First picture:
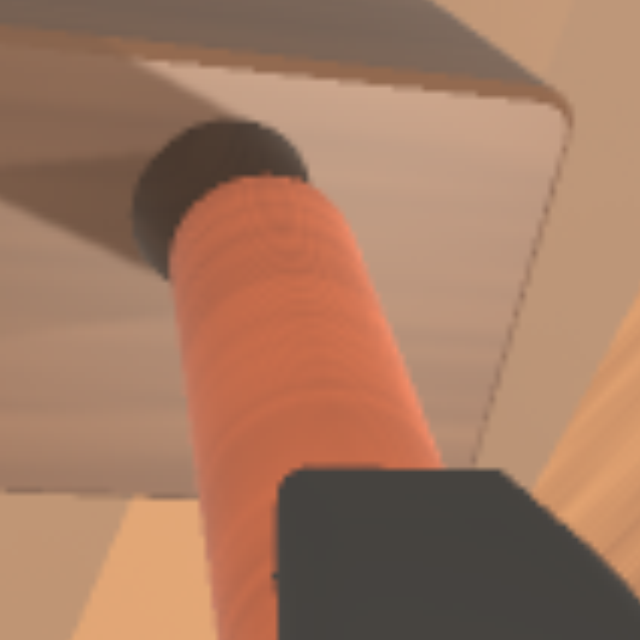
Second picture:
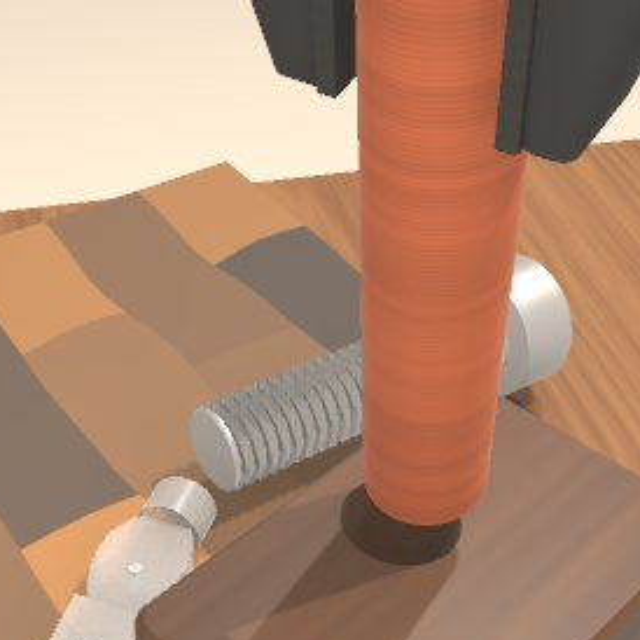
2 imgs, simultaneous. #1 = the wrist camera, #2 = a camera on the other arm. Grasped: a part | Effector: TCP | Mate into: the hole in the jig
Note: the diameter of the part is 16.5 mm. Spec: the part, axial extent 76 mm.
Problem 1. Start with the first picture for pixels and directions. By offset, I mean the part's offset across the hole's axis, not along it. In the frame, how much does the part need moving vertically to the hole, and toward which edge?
1.7 mm, toward the top edge

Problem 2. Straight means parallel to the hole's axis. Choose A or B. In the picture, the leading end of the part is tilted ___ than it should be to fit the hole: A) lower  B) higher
A

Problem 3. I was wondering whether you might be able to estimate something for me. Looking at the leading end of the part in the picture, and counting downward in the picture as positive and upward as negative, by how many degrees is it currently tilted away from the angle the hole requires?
+2°

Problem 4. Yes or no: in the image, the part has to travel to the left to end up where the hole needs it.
Yes

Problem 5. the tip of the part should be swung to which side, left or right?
left
